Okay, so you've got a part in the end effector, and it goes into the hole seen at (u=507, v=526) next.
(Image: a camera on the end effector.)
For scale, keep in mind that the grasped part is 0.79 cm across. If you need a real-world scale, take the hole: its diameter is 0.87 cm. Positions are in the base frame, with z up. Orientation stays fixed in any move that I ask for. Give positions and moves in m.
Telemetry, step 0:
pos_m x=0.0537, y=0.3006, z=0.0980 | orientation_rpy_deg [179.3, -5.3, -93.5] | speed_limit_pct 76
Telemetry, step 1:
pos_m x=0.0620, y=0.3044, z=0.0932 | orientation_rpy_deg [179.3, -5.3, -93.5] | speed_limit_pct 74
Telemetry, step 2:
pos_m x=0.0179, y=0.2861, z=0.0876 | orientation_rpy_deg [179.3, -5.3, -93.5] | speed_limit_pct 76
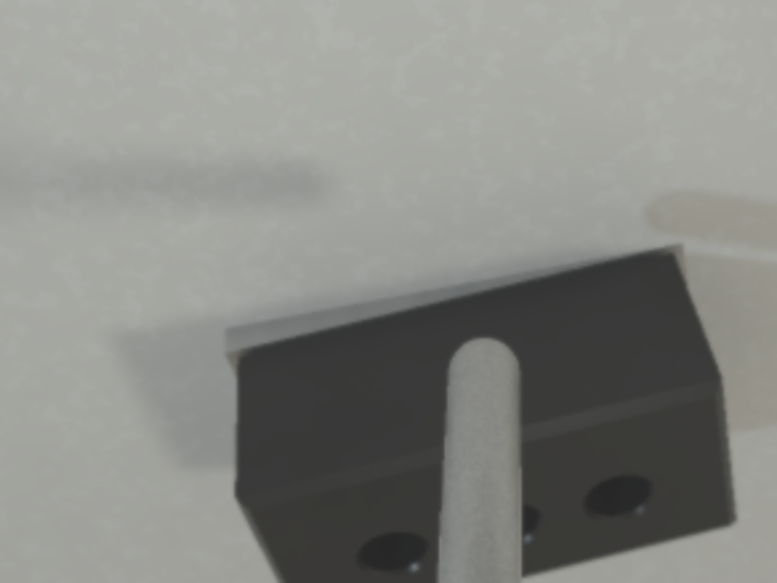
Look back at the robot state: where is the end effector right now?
x=0.0179, y=0.2861, z=0.0876
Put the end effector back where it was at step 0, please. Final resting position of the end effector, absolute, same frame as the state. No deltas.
x=0.0537, y=0.3006, z=0.0980
